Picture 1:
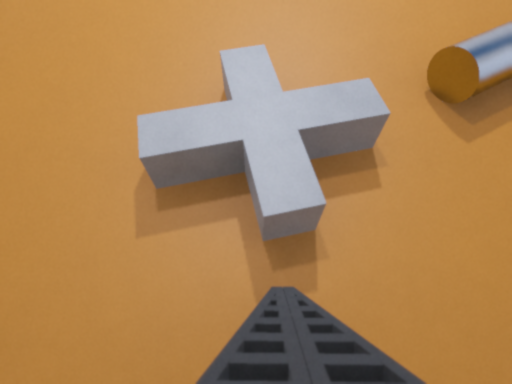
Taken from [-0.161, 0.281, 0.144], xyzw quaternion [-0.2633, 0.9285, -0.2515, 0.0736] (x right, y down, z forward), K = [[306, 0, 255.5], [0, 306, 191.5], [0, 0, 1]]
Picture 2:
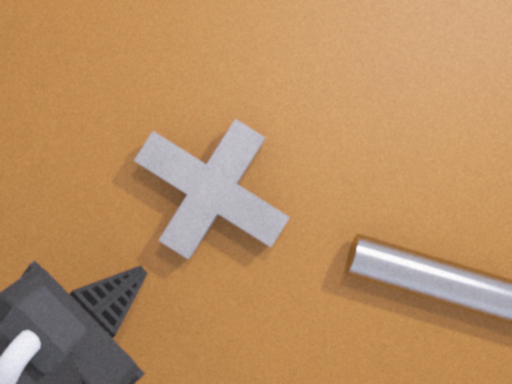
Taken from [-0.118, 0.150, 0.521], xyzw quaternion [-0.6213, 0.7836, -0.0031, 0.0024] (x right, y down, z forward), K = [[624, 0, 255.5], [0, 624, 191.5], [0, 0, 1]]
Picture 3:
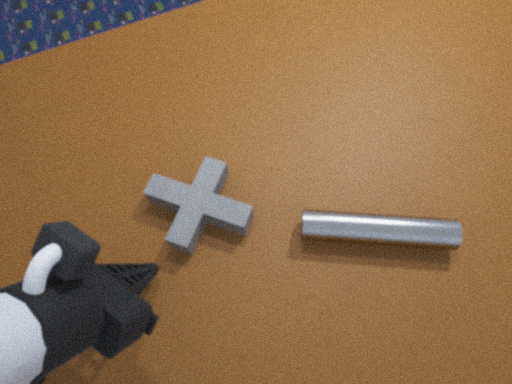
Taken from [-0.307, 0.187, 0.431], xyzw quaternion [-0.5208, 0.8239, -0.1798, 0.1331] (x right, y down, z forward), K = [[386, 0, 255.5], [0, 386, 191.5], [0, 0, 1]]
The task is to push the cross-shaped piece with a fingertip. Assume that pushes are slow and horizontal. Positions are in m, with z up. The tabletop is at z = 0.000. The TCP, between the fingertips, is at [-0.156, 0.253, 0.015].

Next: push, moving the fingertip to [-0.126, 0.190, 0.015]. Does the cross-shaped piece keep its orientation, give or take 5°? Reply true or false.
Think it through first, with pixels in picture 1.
The push goes from [282, 294] to [291, 158].
In picture 1, it goes mostly up.
The center of mass is at [263, 132].
The push's line passes right of the center of mass.
Pushing up, right of the center of mass, turns it counterclockwise.
Answer: false
